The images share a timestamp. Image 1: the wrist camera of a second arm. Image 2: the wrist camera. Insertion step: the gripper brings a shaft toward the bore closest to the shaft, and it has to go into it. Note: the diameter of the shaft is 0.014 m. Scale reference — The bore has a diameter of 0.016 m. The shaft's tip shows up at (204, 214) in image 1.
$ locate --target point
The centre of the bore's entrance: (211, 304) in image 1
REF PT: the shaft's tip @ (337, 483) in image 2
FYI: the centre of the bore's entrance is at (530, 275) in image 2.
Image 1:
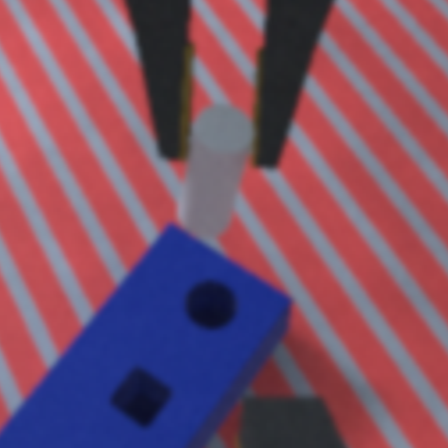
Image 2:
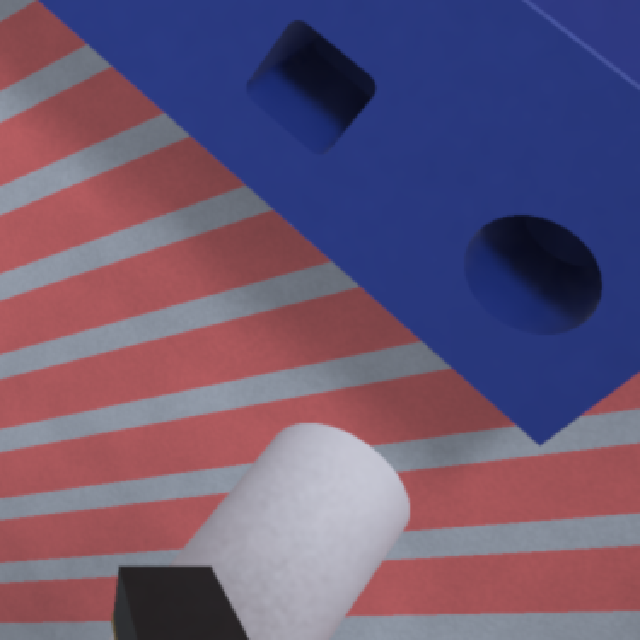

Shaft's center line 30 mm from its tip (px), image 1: (219, 150)
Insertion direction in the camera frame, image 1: [0.09, 0.63, 0.77]
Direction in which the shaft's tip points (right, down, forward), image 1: [-0.02, 0.62, 0.78]
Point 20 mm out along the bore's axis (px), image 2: (464, 351)
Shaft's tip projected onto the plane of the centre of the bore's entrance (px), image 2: (533, 260)
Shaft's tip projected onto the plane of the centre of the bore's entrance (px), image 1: (203, 303)
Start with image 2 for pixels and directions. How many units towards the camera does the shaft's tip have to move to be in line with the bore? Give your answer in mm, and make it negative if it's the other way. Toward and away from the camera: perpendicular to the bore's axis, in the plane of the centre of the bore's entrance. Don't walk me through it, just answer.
-2.0
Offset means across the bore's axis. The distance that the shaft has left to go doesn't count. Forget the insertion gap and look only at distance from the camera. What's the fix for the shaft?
Move it away from the camera.
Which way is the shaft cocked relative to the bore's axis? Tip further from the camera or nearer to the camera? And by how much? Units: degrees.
Nearer, 6 degrees
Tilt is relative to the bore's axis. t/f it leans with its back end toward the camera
false
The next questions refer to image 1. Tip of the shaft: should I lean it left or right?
Right.
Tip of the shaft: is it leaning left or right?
Left.
